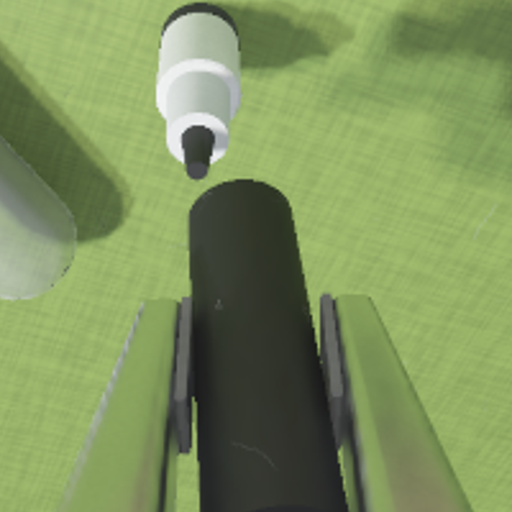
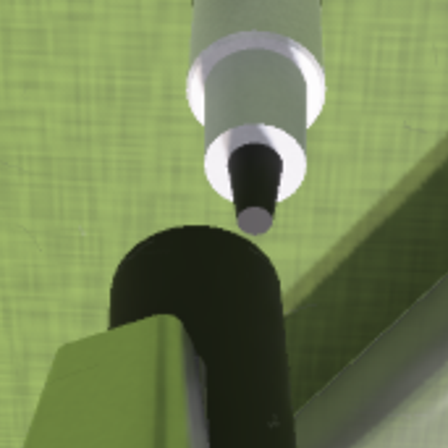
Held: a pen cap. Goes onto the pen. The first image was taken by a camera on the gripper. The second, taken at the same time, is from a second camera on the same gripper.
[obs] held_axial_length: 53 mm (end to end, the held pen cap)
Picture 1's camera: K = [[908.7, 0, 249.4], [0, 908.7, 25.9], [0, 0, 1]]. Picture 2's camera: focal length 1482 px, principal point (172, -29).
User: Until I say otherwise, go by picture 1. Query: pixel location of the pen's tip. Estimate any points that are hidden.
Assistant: (197, 171)
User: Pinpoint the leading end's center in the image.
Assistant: (240, 218)
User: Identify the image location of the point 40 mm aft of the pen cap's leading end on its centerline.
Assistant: (266, 444)
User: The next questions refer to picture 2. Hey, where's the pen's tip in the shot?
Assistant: (254, 221)
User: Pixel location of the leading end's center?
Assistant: (195, 294)
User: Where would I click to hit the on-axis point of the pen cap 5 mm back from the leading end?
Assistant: (196, 326)
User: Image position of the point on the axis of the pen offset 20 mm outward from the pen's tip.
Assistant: (253, 349)
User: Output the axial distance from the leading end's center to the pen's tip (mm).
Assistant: 18.3 mm
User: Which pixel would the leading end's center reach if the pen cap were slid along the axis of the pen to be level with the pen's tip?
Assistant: (202, 180)
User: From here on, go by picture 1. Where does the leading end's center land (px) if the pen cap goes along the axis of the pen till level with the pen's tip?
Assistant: (236, 153)
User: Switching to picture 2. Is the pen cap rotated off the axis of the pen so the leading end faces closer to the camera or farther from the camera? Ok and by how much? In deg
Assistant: farther, 4.0°
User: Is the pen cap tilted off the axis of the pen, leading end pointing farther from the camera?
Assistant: yes
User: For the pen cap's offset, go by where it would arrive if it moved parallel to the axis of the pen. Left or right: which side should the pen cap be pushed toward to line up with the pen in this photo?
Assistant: right
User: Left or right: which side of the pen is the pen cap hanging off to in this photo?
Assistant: left
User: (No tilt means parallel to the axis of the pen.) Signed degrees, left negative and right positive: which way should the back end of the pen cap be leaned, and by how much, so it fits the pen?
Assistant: -2.8°
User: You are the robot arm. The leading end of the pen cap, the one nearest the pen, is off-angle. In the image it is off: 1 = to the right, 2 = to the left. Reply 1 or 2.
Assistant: 2
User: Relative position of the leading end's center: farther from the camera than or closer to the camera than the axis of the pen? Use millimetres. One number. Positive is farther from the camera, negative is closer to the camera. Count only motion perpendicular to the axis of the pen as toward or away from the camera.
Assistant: -5.3
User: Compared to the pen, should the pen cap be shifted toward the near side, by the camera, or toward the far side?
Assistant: Toward the far side, 5.3 mm.
